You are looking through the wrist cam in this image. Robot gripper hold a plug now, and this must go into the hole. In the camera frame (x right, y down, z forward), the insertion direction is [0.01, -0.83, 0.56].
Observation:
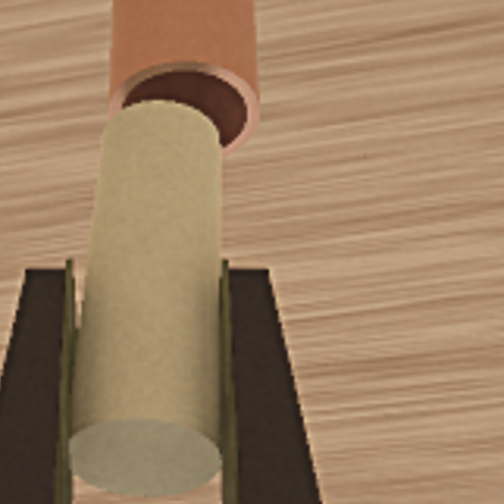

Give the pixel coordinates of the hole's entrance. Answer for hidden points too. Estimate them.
(183, 115)

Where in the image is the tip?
(160, 142)

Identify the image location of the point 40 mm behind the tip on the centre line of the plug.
(144, 420)

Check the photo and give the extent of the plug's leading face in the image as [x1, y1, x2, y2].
[102, 100, 219, 181]

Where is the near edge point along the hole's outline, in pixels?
(184, 70)

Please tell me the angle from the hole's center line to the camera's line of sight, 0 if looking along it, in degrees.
47.0°

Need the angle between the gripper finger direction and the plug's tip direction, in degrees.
5.7°

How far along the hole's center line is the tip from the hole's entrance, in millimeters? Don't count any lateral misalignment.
6.1 mm

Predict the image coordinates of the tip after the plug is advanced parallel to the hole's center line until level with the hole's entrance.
(161, 106)

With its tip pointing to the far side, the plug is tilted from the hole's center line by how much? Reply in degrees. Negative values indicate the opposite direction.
+1.1

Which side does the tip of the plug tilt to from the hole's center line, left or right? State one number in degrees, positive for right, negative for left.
+2.2

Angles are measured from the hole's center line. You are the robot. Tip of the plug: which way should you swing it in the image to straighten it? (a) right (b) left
b

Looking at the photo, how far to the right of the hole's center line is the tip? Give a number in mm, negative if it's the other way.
-2.9

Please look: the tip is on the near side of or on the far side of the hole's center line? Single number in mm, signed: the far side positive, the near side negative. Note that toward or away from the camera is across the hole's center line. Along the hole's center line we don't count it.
-1.7

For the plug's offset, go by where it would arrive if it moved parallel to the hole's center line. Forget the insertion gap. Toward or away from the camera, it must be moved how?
Away from the camera
